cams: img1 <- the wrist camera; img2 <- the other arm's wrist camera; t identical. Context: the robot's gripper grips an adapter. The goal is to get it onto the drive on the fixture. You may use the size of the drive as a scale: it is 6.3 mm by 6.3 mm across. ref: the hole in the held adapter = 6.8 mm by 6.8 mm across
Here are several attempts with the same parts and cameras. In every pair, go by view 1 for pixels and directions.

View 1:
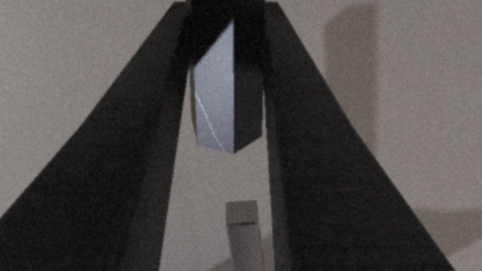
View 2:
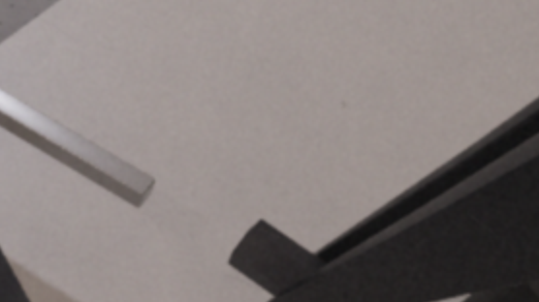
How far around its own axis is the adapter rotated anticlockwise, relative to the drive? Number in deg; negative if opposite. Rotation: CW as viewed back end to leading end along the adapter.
+12
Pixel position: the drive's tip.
(241, 211)

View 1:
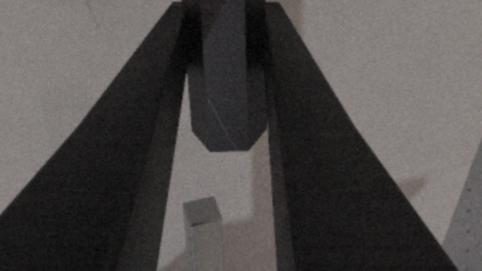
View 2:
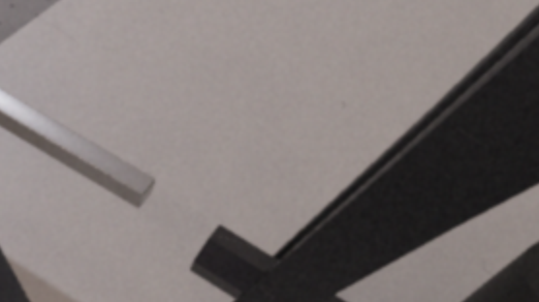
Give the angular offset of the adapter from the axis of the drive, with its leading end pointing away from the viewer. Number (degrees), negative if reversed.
-2
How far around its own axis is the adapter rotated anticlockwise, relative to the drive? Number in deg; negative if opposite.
+13
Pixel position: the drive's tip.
(202, 209)

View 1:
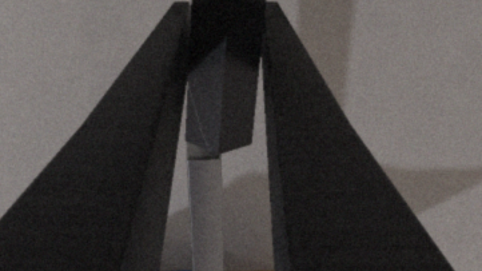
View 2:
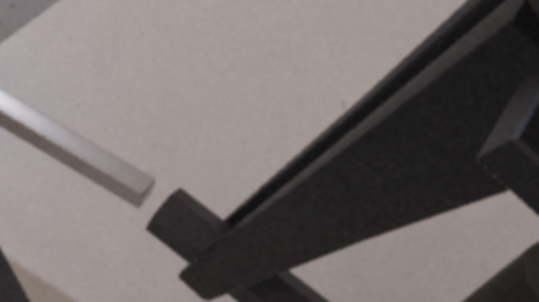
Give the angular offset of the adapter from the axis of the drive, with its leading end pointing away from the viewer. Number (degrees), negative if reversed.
-6
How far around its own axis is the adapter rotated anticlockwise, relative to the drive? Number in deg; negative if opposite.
-2
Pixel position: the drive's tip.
(203, 145)

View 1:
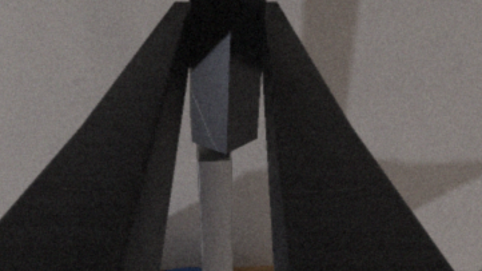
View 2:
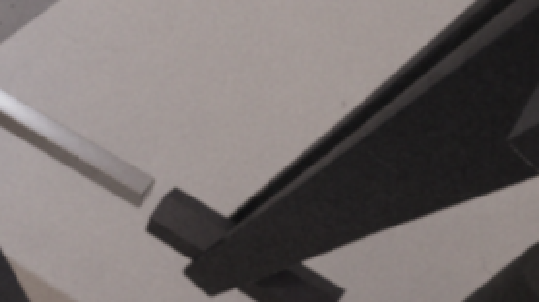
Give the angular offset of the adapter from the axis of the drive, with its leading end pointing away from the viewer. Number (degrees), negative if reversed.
0
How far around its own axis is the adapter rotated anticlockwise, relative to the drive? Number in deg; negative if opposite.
+3
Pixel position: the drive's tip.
(213, 146)

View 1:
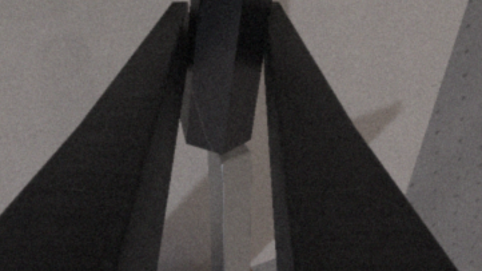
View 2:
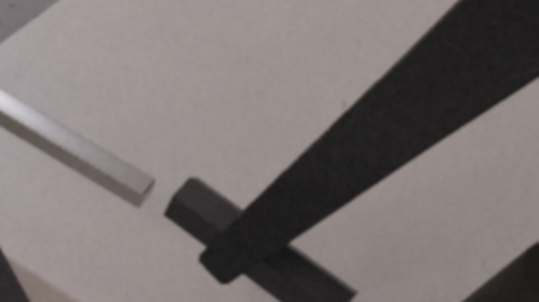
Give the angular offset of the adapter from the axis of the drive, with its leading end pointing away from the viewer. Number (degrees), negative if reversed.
-3
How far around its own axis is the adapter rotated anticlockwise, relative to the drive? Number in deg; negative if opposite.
-16
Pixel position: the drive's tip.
(229, 146)
